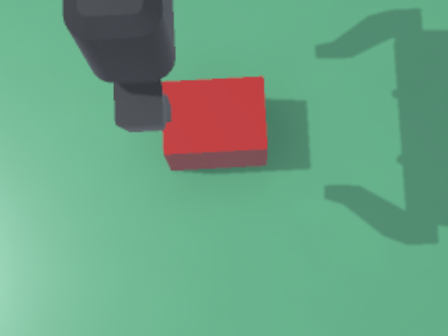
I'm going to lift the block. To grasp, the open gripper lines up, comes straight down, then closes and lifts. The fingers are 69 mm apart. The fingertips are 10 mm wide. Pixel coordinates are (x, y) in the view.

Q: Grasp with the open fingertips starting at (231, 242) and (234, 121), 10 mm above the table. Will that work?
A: No
